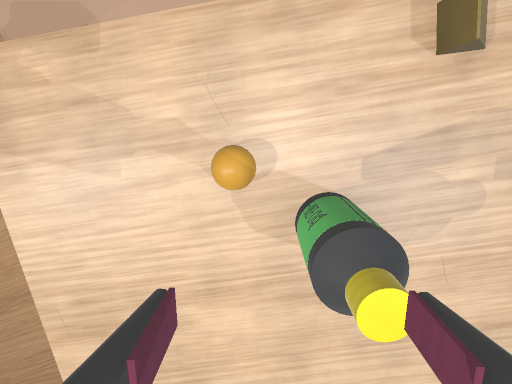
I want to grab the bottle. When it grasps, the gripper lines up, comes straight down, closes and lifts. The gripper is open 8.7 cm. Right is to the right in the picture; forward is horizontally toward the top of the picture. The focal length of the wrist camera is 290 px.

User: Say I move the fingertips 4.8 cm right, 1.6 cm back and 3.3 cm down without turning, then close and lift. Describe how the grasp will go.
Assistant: It's held firmly, and lifts cleanly.

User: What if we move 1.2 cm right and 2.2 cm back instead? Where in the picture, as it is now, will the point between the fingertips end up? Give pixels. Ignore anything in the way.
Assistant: (320, 357)

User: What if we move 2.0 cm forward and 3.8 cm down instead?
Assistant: (283, 223)

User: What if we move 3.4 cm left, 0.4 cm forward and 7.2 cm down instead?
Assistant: (224, 231)

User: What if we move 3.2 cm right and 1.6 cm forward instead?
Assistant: (378, 271)

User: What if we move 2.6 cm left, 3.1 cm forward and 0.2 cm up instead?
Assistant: (218, 231)

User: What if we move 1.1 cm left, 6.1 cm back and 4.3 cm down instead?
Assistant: (261, 357)

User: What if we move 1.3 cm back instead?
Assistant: (289, 337)
